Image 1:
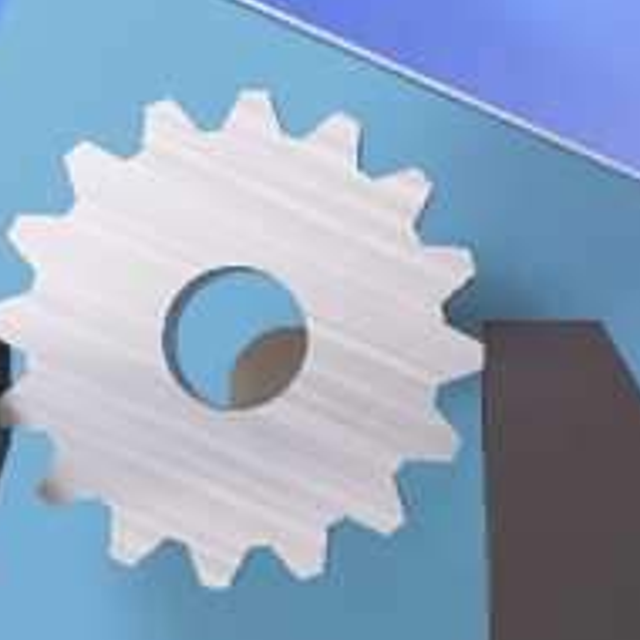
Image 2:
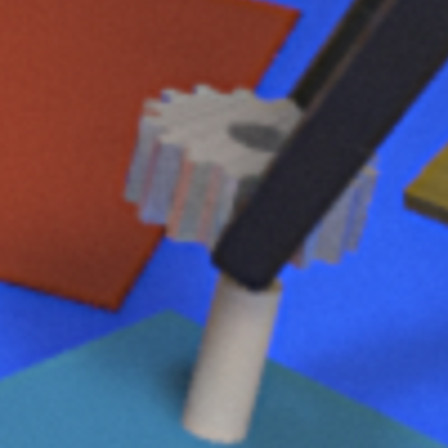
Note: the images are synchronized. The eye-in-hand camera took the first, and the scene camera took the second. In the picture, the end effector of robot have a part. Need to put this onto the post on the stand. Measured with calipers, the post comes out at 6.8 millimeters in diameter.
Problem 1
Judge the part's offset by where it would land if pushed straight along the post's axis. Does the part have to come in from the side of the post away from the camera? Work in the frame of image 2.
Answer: No
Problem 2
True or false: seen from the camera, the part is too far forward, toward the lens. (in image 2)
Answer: True
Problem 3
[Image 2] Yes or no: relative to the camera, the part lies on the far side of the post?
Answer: No
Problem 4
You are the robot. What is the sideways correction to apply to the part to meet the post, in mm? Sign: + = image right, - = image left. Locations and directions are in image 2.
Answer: +3 mm
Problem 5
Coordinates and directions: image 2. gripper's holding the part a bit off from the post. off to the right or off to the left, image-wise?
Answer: to the left
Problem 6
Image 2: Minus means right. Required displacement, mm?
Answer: -3 mm
